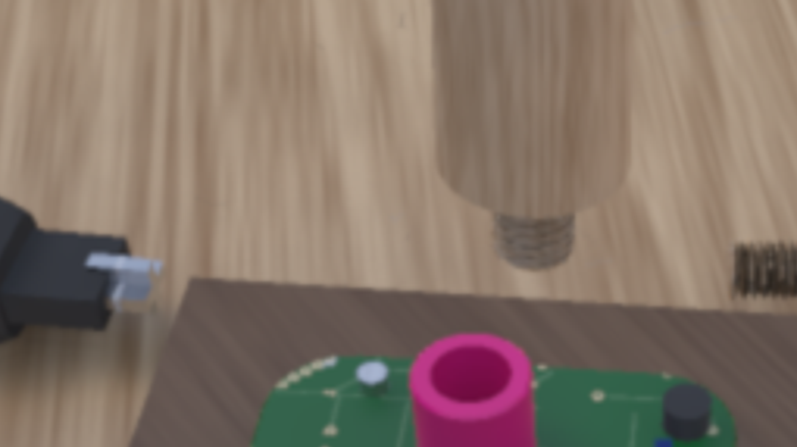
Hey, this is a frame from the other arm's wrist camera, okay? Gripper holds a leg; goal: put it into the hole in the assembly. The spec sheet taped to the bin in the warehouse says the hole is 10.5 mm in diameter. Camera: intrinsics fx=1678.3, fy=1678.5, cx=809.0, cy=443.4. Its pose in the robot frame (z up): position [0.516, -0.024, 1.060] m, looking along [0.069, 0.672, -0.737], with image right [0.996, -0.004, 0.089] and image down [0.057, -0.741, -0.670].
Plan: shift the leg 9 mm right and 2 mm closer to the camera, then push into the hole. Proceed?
Not yet. That move goes the wrong way. Move the leg 9 mm left and 2 mm closer to the camera. Then slide it straight in.
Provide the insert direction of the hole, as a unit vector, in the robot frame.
[0.00, 0.00, -1.00]
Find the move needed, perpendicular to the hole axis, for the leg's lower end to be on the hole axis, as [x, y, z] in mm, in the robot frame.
[-8.4, -3.3, 0.0]
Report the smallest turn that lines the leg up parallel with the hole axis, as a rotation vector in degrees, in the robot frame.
[1, -1, 0]
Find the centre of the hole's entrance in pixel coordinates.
(470, 373)
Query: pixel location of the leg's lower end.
(534, 246)
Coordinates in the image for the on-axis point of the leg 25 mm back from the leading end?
(533, 74)
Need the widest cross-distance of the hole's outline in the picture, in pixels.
83 px
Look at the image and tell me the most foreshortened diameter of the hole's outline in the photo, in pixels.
58 px
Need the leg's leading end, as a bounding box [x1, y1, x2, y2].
[494, 221, 573, 272]
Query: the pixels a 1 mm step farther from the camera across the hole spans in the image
5.5
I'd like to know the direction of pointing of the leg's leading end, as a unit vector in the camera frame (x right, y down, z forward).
[-0.11, 0.68, 0.72]
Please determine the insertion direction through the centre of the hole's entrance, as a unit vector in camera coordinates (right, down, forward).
[-0.09, 0.67, 0.74]
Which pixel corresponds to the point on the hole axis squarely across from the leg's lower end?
(461, 260)
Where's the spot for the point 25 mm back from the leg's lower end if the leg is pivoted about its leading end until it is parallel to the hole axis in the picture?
(527, 76)
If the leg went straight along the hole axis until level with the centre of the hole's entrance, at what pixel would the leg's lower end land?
(539, 359)
